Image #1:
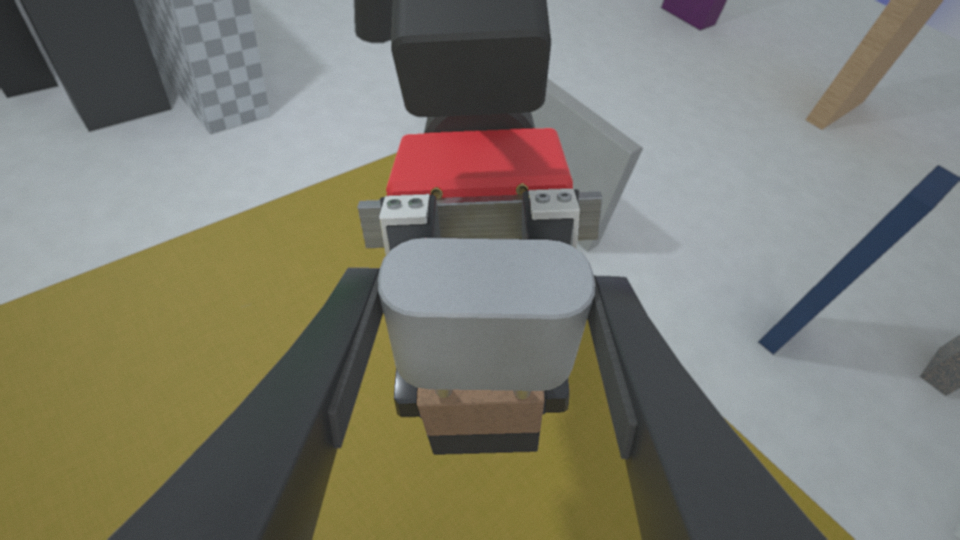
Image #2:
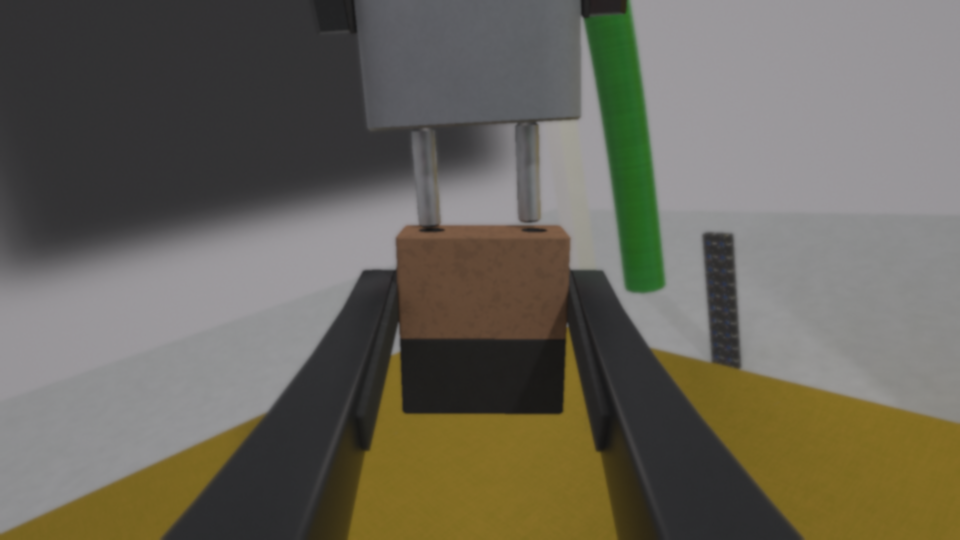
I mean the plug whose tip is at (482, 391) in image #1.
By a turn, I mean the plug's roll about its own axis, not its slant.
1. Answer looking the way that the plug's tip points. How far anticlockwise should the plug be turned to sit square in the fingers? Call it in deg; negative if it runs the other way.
-1
